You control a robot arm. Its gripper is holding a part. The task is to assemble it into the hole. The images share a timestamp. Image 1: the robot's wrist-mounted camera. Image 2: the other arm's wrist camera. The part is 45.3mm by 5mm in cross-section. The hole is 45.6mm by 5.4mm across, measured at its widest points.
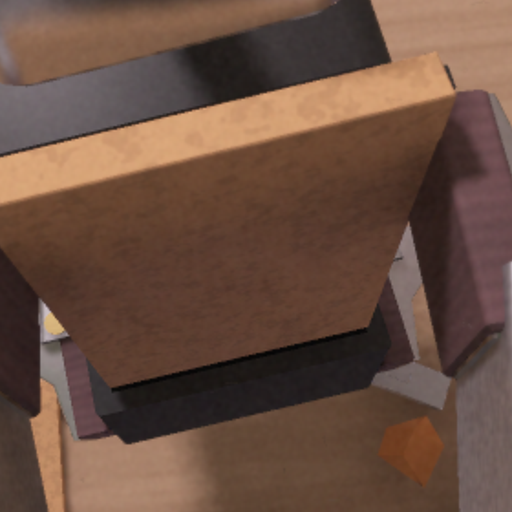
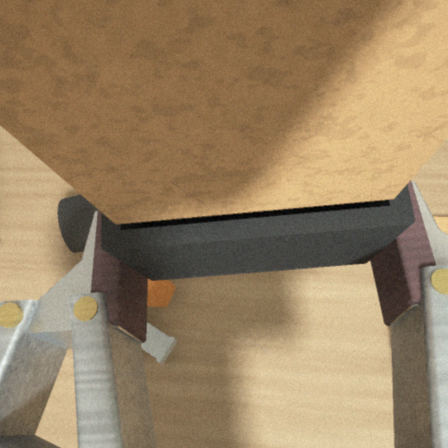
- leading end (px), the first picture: (235, 343)
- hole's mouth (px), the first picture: (235, 347)
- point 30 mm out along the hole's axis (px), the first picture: (229, 296)
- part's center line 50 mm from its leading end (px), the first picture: (221, 238)
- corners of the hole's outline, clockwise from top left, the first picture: (106, 362), (357, 303), (367, 332), (111, 392)
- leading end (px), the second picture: (249, 197)
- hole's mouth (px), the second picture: (250, 203)
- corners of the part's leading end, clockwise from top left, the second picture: (116, 196), (387, 170), (393, 199), (115, 224)
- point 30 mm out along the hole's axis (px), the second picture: (241, 112)
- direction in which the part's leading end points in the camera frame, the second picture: [0.11, 0.31, 0.94]
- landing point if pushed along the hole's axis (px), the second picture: (250, 203)
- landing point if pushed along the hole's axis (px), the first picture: (235, 347)

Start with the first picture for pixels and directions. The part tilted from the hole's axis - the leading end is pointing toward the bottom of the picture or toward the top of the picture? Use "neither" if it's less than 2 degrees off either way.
neither

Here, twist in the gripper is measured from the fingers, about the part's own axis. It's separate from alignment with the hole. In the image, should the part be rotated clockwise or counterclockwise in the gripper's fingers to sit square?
clockwise

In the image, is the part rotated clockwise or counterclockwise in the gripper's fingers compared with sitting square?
counterclockwise

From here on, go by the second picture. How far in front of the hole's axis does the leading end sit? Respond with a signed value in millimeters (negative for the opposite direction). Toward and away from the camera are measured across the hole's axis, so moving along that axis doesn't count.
0
